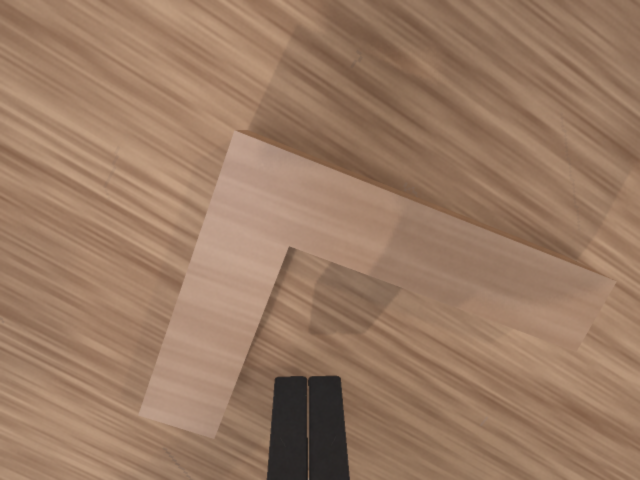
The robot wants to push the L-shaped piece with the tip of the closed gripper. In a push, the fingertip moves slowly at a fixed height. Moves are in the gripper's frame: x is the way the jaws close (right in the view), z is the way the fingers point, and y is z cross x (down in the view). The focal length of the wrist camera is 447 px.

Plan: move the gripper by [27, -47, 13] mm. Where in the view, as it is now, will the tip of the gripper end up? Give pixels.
[419, 209]

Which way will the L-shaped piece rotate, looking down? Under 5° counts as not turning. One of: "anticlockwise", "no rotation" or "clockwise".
anticlockwise

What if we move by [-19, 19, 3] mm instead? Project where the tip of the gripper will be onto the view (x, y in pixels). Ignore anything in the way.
[241, 432]
